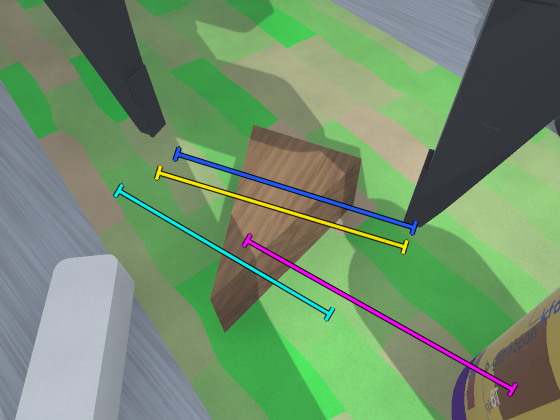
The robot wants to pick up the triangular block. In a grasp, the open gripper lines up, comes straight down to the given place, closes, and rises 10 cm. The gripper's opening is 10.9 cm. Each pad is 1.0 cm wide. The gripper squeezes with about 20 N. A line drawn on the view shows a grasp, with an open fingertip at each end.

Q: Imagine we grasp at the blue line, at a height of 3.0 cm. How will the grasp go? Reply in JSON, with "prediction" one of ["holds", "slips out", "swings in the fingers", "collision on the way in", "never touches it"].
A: {"prediction": "holds"}
